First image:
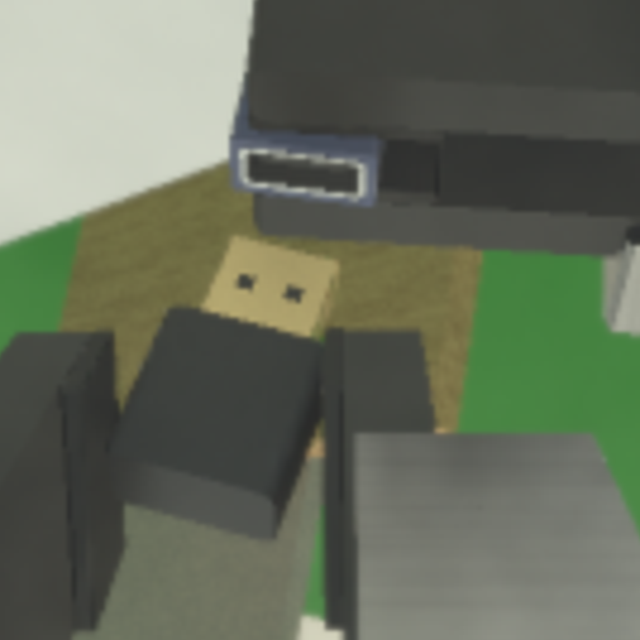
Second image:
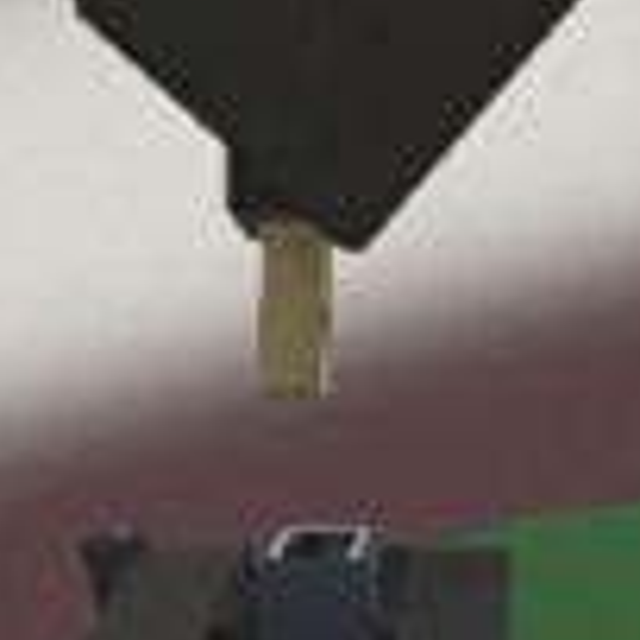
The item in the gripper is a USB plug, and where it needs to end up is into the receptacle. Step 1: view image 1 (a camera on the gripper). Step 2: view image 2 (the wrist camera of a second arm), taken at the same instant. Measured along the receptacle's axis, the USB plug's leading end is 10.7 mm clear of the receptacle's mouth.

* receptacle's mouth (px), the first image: [302, 173]
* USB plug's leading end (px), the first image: [287, 260]
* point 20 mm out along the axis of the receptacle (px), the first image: [272, 322]
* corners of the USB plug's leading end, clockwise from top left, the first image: [233, 234], [340, 260], [340, 286], [236, 260]
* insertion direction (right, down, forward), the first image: [0.14, -0.85, 0.50]
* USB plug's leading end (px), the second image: [294, 397]
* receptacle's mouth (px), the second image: [320, 542]
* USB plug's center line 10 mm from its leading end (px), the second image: [297, 258]
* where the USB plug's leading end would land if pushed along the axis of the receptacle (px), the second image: [297, 542]
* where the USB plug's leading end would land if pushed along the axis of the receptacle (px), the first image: [302, 183]
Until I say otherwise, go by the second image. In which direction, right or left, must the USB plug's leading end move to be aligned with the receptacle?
right
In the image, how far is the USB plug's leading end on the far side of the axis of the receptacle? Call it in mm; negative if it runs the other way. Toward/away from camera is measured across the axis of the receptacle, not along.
0.2
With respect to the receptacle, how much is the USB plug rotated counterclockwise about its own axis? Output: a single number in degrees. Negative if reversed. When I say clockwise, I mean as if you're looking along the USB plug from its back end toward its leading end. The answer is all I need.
1
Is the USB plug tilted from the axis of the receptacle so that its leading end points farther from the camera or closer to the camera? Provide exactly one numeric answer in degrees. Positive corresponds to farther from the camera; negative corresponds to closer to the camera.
-9
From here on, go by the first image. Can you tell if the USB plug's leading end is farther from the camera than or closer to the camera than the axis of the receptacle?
farther
